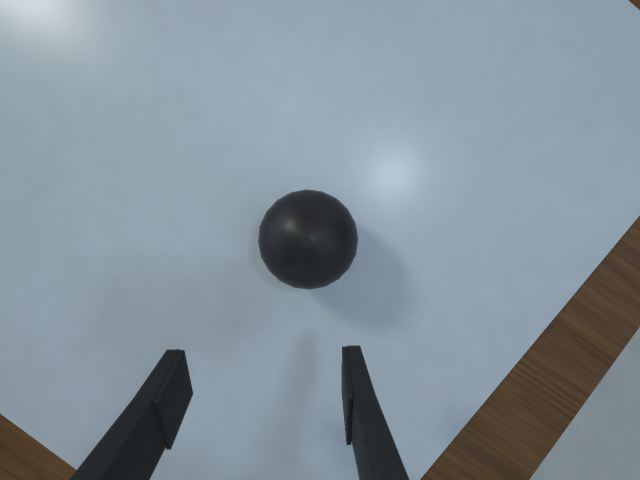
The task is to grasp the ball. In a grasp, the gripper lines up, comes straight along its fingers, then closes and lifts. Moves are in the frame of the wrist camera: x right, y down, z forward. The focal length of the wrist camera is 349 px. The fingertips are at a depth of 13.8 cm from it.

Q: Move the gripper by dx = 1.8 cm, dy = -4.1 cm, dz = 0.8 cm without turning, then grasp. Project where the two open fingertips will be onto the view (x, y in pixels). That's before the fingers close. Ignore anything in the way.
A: [238, 266] and [382, 264]

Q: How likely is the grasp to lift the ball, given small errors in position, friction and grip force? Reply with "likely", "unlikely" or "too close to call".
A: unlikely

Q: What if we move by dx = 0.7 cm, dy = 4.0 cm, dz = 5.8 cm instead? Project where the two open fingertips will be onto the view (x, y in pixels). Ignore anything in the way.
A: [240, 404] and [347, 401]

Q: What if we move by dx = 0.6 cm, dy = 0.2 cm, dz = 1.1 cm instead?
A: [213, 366] and [354, 363]

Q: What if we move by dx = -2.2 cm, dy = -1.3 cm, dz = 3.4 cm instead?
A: [170, 319] and [292, 316]

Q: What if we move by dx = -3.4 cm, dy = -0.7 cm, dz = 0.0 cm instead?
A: [103, 353] and [256, 350]

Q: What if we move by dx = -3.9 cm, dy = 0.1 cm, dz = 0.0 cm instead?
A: [89, 375] and [241, 372]

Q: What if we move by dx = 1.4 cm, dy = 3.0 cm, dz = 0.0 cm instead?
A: [224, 448] and [376, 444]
